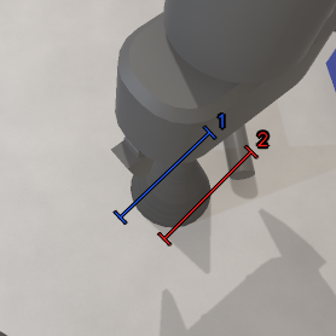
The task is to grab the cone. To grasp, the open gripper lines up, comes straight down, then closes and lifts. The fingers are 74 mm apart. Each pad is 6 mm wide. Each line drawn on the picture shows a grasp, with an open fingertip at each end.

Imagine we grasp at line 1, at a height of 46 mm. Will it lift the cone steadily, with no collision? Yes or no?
Yes
